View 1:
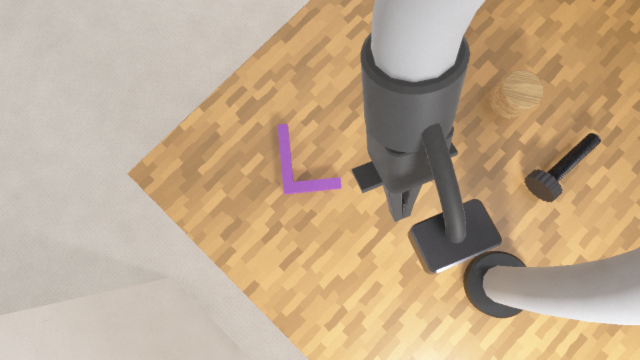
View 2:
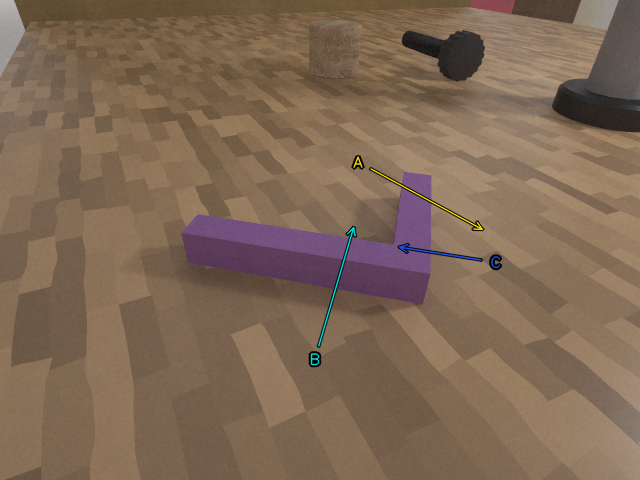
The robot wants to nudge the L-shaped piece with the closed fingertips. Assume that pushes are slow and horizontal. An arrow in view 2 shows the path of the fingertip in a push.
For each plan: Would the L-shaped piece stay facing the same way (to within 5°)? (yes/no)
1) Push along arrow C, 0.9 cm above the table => yes
